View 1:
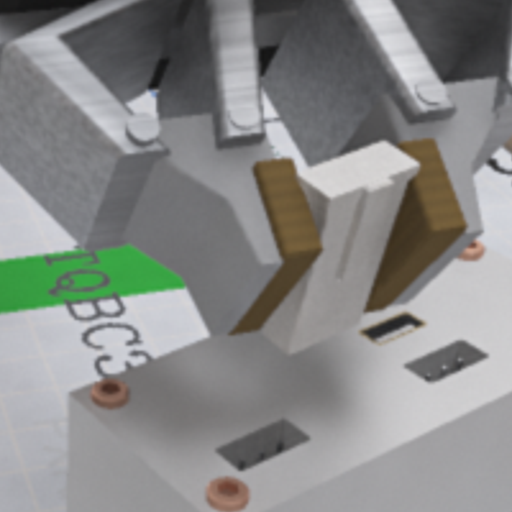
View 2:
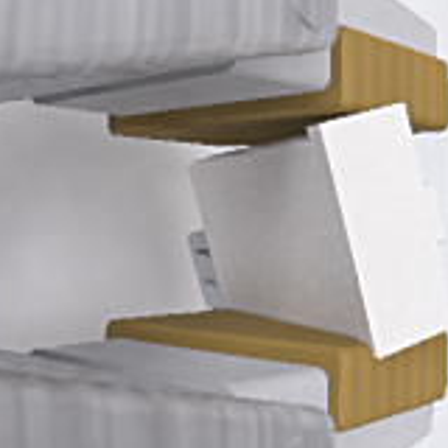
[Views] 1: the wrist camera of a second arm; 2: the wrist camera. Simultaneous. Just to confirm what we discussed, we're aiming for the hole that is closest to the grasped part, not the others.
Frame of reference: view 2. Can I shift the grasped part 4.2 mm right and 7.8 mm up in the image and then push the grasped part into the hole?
No. That move goes the wrong way. Swing the grasped part's tail end 8° left, pivoting on its tip. Shift the grasped part 4.2 mm right and 7.8 mm down in the image. Then guide it straight in.
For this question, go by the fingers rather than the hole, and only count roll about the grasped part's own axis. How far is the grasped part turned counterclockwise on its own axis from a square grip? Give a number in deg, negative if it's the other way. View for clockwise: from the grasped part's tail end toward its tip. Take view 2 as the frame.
+17
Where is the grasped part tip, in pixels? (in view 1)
(310, 329)
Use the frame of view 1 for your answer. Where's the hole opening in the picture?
(263, 444)
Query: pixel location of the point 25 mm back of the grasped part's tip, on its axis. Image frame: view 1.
(350, 196)
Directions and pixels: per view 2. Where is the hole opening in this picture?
(228, 287)
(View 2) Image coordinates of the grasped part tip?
(234, 228)
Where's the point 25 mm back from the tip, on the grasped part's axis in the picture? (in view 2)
(359, 229)
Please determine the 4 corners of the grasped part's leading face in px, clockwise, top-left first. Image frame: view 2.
(185, 162), (244, 146), (281, 290), (225, 310)
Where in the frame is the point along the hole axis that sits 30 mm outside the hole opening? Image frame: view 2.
(309, 314)
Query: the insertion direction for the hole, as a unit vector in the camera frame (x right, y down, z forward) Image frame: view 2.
[-0.29, -0.02, 0.96]
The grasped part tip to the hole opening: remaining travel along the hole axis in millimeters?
19.0 mm
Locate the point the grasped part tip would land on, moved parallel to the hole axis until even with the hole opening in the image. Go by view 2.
(195, 225)
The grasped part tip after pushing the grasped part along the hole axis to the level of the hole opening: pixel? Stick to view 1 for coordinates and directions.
(293, 421)
